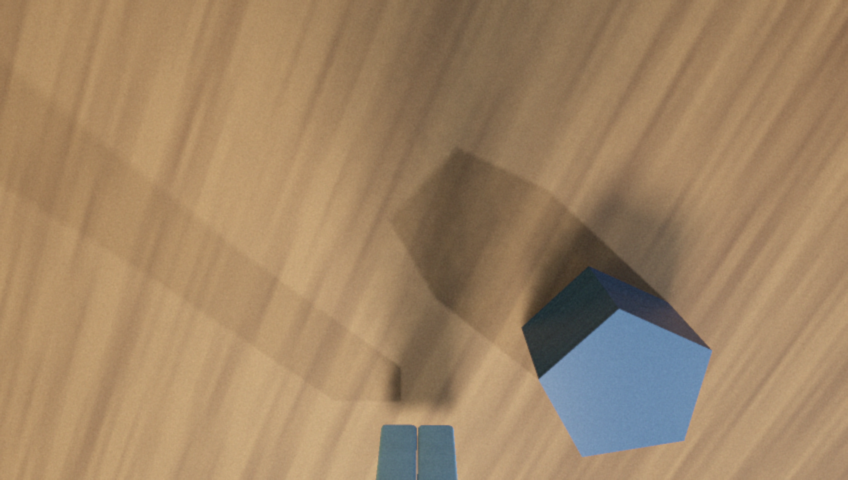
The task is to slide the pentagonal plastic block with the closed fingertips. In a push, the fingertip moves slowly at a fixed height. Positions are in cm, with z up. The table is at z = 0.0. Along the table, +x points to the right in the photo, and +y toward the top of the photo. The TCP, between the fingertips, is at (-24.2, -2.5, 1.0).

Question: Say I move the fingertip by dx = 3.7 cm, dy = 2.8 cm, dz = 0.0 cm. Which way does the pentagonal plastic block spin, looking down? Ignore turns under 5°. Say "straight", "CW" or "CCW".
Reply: CW
